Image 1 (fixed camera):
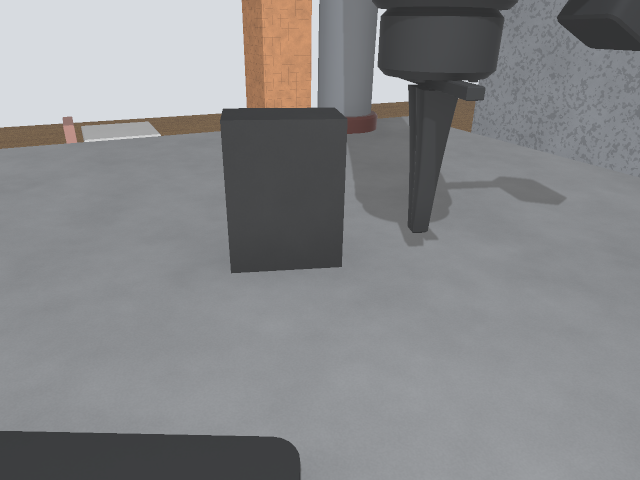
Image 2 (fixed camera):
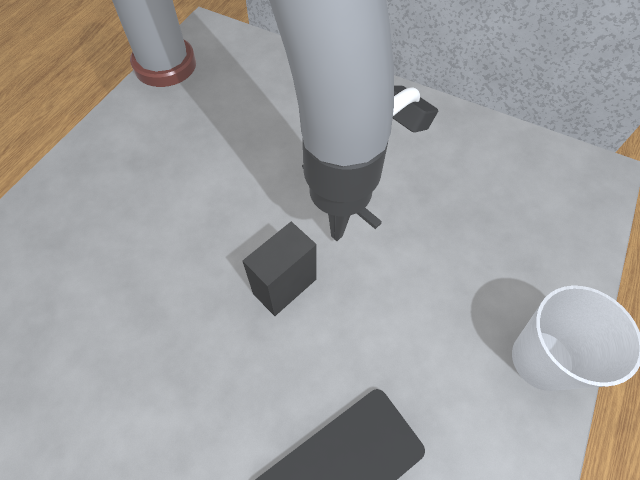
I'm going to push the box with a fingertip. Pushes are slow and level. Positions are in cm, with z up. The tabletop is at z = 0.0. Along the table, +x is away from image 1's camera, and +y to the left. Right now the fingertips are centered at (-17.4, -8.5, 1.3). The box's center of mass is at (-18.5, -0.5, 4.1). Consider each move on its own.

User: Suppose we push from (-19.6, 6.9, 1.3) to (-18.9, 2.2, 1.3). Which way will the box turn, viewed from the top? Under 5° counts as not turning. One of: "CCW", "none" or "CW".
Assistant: none

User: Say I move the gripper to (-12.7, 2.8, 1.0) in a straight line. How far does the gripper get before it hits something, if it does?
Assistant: About 4.8 cm

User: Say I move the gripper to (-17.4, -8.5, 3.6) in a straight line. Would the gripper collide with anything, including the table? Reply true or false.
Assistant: false

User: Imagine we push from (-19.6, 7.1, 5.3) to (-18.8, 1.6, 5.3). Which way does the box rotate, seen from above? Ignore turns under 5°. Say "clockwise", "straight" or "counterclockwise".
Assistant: straight

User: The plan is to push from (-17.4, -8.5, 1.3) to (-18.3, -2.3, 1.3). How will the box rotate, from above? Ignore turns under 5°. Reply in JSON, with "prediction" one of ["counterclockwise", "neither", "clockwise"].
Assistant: {"prediction": "neither"}

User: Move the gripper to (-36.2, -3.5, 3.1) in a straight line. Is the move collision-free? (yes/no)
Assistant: yes

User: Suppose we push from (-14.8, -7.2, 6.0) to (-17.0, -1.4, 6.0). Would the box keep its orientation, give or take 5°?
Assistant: No
